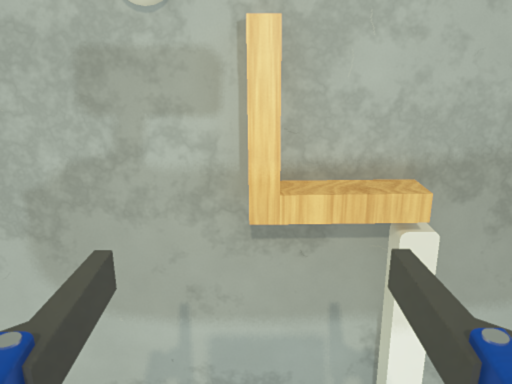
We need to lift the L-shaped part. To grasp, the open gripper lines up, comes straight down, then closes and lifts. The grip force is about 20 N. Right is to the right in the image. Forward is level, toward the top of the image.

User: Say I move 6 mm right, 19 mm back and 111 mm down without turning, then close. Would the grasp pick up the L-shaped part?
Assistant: No
